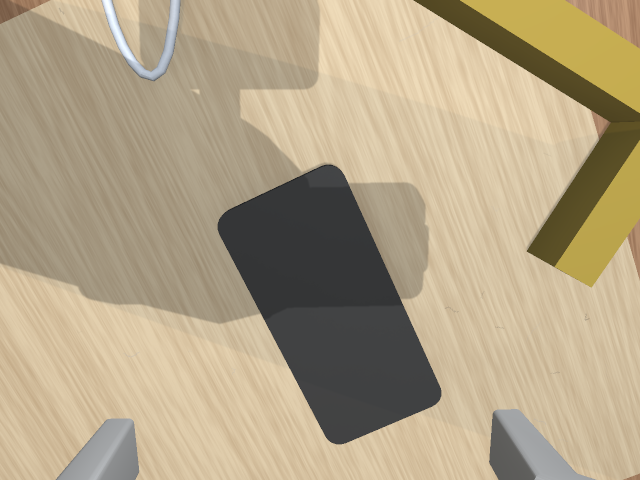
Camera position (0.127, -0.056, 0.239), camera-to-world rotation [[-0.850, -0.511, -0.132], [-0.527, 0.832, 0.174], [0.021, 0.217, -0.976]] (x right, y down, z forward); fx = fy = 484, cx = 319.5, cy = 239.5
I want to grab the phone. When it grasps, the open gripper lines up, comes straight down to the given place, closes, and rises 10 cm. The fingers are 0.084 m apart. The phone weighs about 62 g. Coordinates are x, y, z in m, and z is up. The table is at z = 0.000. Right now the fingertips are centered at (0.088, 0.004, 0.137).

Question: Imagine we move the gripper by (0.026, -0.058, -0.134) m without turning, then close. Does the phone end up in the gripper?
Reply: No
